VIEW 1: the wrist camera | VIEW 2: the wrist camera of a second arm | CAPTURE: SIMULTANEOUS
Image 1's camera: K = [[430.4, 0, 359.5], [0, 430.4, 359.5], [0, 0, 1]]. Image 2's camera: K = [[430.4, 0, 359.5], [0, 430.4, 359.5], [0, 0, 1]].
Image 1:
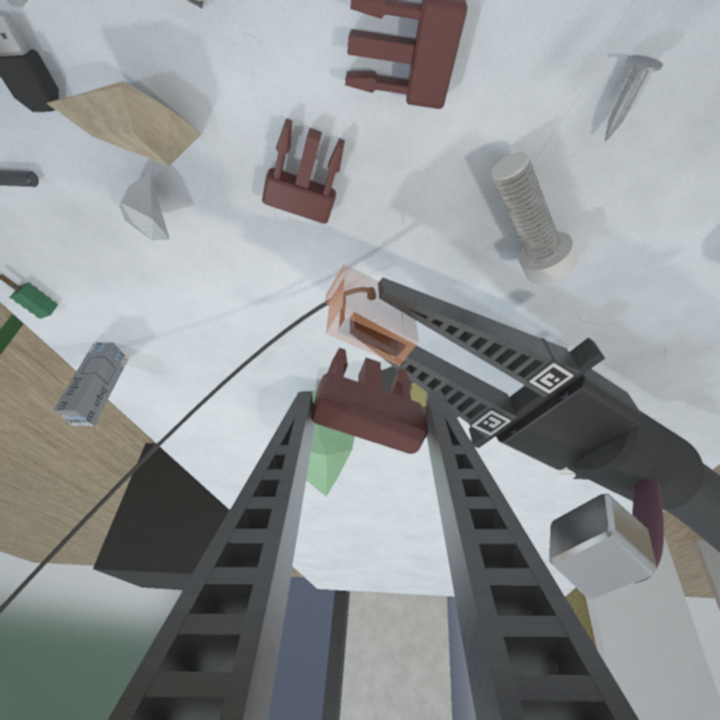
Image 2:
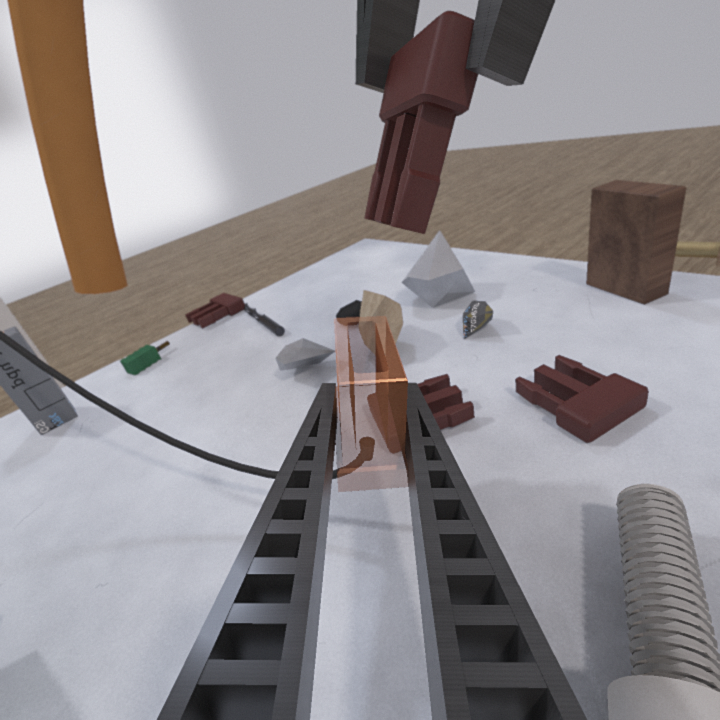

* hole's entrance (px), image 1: (372, 338)
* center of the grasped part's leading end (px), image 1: (369, 367)
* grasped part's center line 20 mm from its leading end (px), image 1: (369, 394)
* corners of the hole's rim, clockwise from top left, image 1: (346, 317), (407, 344), (397, 357), (337, 331)
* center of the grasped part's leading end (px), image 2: (391, 225)
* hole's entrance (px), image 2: (365, 344)
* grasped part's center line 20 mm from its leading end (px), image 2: (413, 134)
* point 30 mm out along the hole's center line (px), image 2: (364, 225)
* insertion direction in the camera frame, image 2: [0.02, 0.87, 0.48]
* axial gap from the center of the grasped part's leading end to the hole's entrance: 2.84 cm
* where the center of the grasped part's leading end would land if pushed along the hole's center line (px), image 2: (389, 333)
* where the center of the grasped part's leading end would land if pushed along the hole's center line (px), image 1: (368, 320)
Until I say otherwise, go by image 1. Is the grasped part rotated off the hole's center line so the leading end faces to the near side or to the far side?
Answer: far side
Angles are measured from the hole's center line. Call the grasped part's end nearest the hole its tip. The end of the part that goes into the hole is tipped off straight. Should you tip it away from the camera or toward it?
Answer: toward
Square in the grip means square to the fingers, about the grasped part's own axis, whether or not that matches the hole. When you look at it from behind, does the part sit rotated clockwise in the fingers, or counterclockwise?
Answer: clockwise
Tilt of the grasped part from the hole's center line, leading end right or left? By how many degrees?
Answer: 0°
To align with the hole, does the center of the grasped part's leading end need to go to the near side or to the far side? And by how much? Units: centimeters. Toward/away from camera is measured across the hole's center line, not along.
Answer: far side, 0.91 cm
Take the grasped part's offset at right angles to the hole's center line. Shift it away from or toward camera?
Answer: Away
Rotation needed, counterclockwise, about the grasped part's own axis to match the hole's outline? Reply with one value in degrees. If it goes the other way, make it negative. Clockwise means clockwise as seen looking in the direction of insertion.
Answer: -9
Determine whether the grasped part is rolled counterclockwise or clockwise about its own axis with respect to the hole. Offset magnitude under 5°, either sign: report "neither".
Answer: counterclockwise
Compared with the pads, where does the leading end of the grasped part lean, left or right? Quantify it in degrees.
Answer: 0°
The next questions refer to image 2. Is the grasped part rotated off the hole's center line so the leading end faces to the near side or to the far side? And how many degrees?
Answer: near side, 11°
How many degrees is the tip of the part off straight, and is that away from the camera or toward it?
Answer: 11°, toward the camera
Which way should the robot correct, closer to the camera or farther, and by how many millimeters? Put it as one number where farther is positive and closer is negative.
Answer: -6.7 mm
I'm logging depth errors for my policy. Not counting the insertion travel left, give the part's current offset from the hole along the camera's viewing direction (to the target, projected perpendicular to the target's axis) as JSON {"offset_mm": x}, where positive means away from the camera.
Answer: {"offset_mm": 6.7}
